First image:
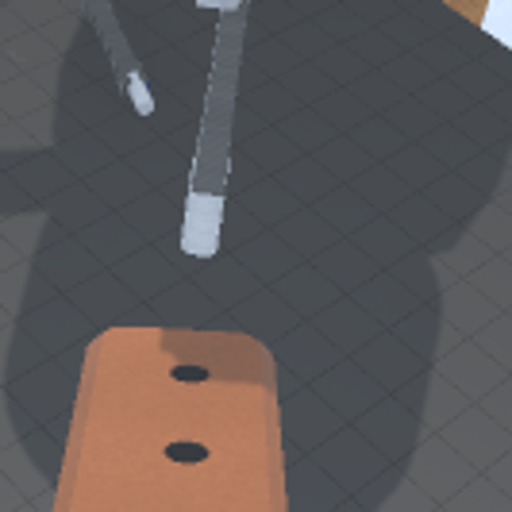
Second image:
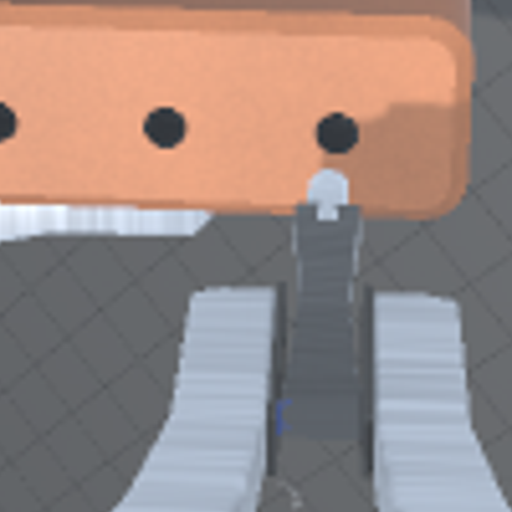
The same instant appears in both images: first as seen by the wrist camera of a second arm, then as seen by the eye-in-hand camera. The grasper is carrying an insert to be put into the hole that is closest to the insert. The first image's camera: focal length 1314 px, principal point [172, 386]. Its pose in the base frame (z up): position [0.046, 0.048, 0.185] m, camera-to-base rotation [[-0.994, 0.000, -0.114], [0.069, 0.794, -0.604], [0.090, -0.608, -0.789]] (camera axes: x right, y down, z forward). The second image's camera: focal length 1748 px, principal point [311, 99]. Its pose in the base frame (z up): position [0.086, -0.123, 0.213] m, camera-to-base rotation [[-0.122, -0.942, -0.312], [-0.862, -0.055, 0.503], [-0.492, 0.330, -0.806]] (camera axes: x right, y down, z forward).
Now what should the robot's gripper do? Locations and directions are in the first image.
Swing the insert's rear end 5° to the left and 3° nearer to the camera, pivoting on its tip. Then slide it straight in.
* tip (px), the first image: [198, 250]
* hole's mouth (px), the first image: [189, 373]
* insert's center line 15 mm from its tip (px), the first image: [219, 105]
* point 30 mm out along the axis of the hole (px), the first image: [207, 98]
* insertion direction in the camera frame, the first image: [-0.05, 0.89, 0.45]
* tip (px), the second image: [328, 186]
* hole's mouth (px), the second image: [336, 133]
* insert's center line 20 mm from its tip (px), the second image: [324, 296]
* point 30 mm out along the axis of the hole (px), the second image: [315, 257]
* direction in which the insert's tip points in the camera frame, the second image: [0.02, -0.40, 0.92]
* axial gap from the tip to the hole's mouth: 14 mm
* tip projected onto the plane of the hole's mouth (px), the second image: [337, 134]
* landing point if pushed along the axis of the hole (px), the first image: [190, 373]
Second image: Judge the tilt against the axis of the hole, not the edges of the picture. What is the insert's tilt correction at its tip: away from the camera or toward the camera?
The tip needs 4° away from the camera.
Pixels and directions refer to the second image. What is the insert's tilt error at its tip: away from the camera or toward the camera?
The tip is off by 4° toward the camera.
